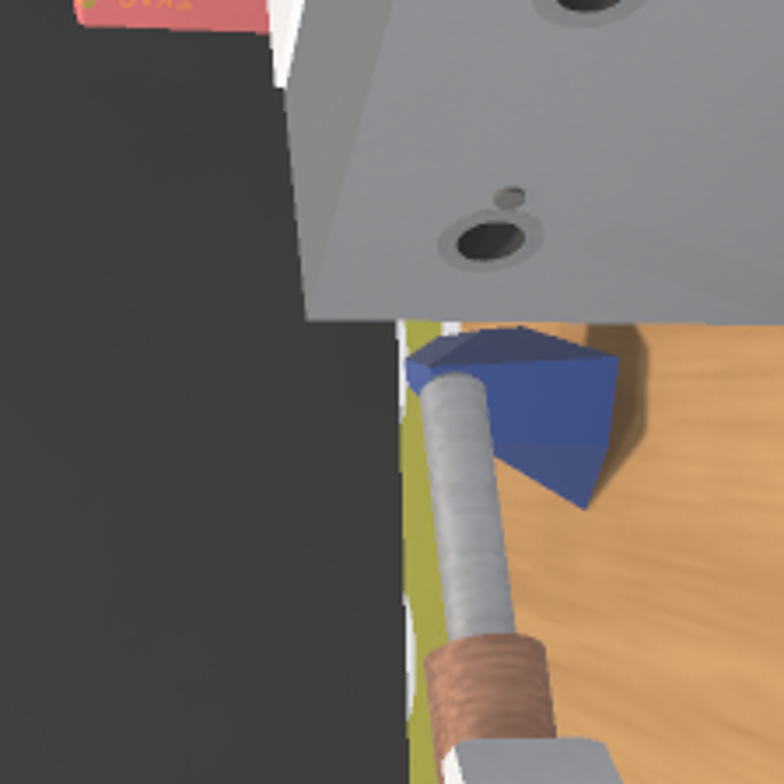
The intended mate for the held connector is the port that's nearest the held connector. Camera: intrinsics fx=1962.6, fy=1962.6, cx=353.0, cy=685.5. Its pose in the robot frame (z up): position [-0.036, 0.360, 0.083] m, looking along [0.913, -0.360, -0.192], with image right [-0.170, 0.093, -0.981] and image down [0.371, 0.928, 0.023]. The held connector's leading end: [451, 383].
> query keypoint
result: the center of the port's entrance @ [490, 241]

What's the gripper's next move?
Move the held connector 4 mm to the right and 8 mm further from the camera. Then slide it straight in.
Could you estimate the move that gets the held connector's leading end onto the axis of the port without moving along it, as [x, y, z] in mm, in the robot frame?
[6.4, 0.0, -5.8]
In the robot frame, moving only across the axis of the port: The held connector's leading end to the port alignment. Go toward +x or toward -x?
+x
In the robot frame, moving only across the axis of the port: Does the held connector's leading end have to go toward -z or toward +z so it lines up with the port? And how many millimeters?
-z, 6 mm
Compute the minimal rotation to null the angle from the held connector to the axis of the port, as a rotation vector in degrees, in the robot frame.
[0, 0, 1]
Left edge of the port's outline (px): [456, 246]
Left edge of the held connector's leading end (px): [428, 386]
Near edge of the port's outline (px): [488, 221]
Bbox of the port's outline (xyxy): [456, 221, 524, 260]
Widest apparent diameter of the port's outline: 69 px
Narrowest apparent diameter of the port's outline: 39 px
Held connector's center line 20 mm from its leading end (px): [488, 688]
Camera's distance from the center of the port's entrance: 13.6 cm
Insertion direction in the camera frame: [-0.09, -0.93, 0.36]
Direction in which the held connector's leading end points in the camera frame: [-0.09, -0.93, 0.34]
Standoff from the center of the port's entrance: 15 mm
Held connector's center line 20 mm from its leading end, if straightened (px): [489, 686]
